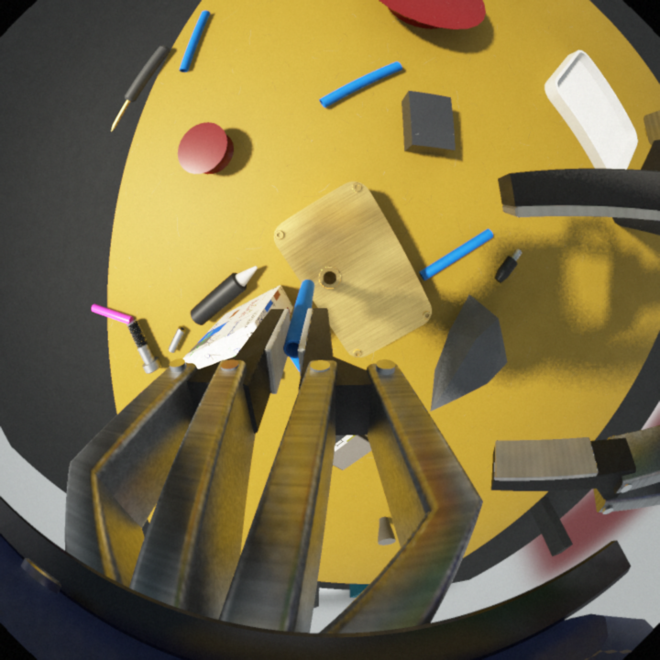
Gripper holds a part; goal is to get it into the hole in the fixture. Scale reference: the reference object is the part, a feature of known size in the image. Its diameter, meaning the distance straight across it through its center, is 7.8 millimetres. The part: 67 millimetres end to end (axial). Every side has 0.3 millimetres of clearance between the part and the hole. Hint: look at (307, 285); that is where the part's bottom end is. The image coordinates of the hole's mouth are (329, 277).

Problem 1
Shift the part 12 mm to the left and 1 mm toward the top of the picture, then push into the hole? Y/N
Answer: No. That move goes the wrong way. Swing the part's tail end 5.6° toward the top of the picture, pivoting on its leading end. Shift the part 12 mm to the right and 1 mm toward the top of the picture. Then push it straight in.

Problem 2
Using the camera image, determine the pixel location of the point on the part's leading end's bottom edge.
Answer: (308, 292)

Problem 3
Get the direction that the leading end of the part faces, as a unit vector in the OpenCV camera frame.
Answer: [0.00, -0.48, 0.88]

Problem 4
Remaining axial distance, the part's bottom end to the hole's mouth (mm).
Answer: Unclear from nearly end-on: roughly 7 to 25 mm. A look from the side would settle it.

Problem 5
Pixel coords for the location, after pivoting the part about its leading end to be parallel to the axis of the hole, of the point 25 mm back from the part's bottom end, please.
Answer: (303, 298)

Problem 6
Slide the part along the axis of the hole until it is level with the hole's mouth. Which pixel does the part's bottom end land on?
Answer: (309, 279)

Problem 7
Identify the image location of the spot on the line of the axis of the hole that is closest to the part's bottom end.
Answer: (329, 283)
